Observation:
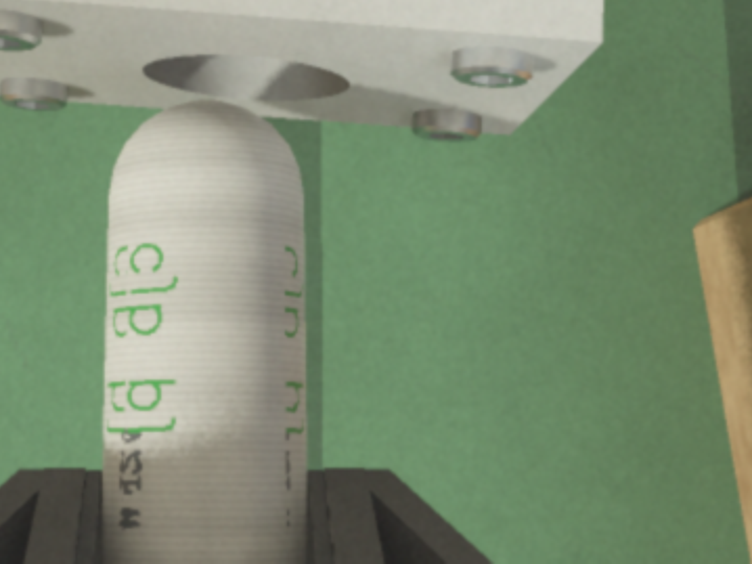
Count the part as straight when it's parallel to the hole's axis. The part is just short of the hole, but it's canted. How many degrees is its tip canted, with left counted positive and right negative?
+4°
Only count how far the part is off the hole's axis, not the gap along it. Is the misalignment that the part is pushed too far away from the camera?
No
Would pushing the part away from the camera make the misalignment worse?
No
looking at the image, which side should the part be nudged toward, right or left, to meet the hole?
right
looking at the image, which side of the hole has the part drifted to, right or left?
left
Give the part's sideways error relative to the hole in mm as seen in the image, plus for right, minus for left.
-2.5 mm
